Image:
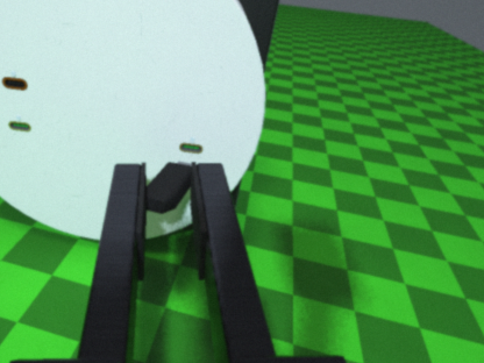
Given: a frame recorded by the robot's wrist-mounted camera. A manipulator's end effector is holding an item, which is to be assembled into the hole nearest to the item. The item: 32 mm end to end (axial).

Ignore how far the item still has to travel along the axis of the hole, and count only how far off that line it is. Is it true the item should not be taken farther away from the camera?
Yes

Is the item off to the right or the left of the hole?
It's off to the left.

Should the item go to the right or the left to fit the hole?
It should go to the right.

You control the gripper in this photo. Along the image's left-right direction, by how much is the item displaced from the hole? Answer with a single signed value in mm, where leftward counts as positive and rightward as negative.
+0.9 mm

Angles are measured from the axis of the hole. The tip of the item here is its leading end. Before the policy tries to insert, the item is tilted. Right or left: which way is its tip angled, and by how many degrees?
Right, 15.6 degrees

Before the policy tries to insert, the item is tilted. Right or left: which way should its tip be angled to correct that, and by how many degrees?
Left, 15.6 degrees

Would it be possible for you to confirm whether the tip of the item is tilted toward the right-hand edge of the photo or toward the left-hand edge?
It is tilted toward the right-hand edge.
